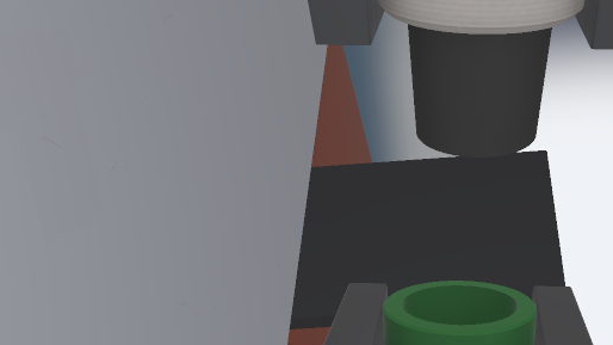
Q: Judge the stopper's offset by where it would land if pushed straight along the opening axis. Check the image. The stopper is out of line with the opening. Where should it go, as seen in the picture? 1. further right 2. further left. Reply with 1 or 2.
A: 2
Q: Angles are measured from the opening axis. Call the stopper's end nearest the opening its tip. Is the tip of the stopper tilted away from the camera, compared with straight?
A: Yes
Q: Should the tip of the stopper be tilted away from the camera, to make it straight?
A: No
